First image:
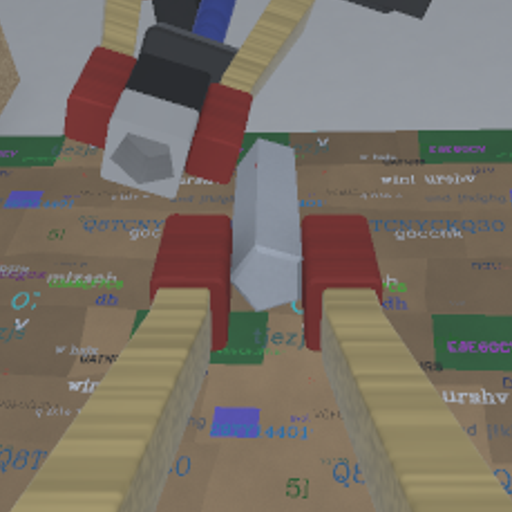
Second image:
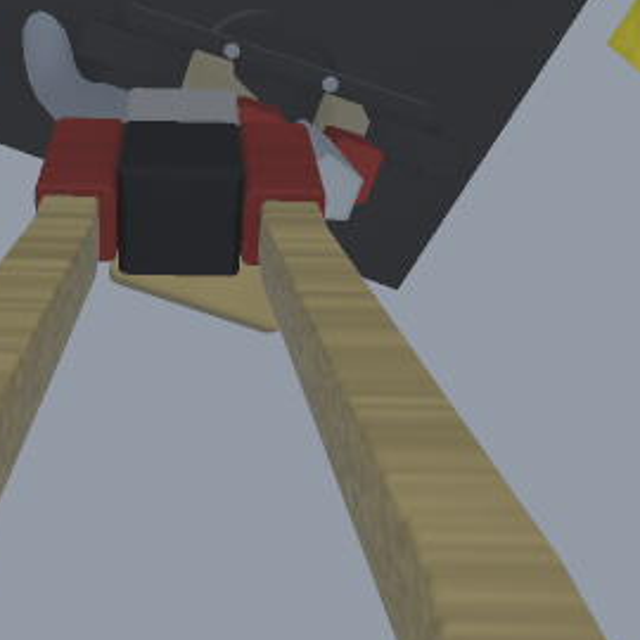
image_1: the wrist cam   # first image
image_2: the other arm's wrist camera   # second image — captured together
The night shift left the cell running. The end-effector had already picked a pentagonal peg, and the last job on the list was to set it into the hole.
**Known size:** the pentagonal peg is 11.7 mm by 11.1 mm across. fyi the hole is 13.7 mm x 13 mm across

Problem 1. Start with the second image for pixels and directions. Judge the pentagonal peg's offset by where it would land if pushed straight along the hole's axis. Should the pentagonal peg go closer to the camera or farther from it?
Closer

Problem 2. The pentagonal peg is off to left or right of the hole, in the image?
Right

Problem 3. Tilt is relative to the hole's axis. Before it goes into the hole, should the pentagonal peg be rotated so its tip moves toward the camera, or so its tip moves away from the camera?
It should be rotated so its tip moves away from the camera.

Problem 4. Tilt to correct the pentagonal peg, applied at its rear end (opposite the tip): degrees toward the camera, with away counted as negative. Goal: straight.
18.7°

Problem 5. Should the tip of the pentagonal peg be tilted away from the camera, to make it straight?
Yes
